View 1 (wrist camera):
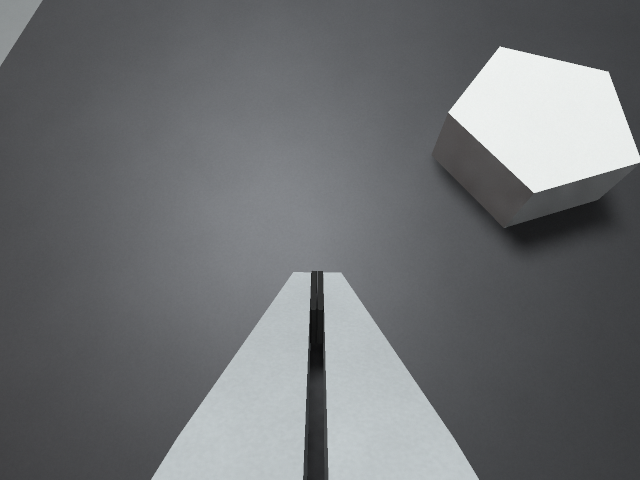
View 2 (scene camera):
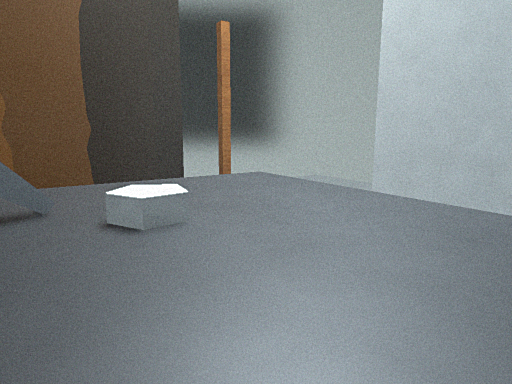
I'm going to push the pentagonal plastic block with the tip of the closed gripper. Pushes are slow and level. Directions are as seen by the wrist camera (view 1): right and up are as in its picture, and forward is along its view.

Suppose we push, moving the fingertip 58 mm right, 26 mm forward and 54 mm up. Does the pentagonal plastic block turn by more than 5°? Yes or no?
Yes

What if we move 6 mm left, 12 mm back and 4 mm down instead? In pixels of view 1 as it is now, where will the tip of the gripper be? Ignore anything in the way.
[293, 306]
